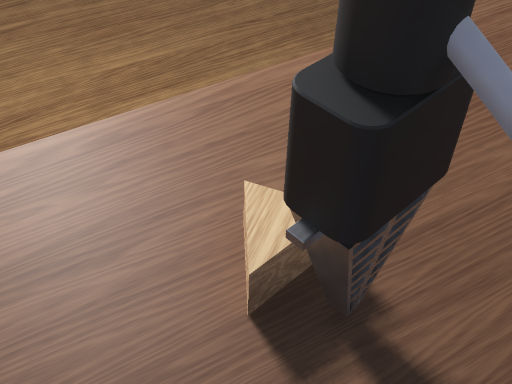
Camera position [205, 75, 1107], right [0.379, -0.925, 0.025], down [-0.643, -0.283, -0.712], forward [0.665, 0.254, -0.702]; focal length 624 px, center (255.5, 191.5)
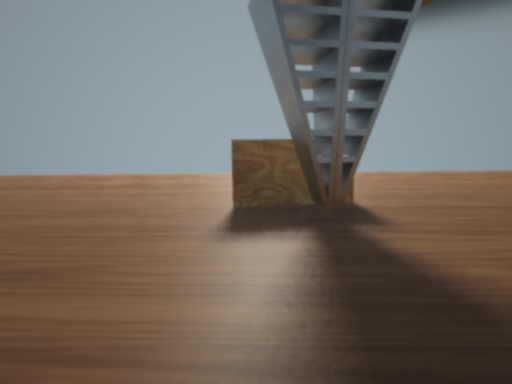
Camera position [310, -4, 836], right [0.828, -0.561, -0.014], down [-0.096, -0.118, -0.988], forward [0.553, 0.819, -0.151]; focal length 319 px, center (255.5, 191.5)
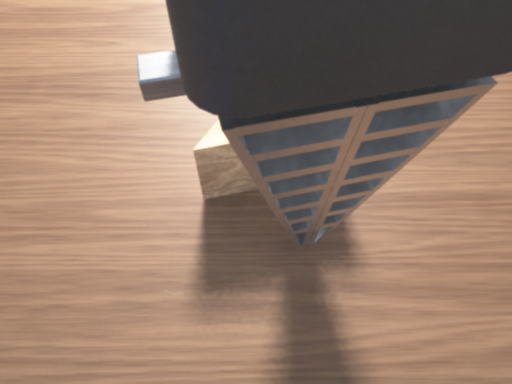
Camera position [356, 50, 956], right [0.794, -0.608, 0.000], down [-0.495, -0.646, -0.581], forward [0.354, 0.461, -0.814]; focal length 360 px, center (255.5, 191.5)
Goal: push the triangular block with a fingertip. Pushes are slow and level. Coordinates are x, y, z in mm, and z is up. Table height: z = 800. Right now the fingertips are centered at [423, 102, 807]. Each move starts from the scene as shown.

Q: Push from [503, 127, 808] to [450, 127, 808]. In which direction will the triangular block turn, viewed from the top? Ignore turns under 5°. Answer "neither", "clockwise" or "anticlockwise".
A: clockwise

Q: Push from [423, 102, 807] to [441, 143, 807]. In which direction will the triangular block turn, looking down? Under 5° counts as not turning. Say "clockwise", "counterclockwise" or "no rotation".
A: no rotation

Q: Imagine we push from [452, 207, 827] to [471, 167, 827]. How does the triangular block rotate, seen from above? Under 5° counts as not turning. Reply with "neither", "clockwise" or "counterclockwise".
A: clockwise

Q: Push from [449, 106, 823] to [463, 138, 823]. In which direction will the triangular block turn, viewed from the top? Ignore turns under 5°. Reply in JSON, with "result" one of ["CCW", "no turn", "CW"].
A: {"result": "CCW"}

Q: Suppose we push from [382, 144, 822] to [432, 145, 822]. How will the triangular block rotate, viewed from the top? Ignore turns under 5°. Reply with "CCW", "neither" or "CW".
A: CW

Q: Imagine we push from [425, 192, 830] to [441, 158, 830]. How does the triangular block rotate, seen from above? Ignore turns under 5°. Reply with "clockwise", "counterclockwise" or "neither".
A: neither

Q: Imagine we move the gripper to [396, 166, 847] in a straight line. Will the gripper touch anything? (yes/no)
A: yes
